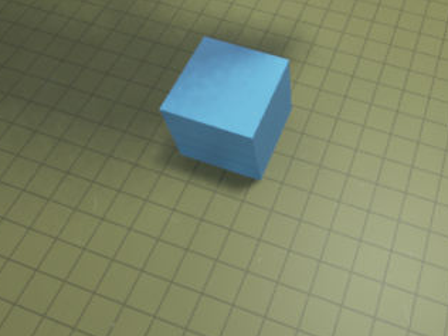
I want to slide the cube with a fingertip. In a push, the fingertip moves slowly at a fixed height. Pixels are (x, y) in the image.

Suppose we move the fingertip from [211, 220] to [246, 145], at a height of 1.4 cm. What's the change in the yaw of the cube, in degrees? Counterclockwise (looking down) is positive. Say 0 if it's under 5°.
22
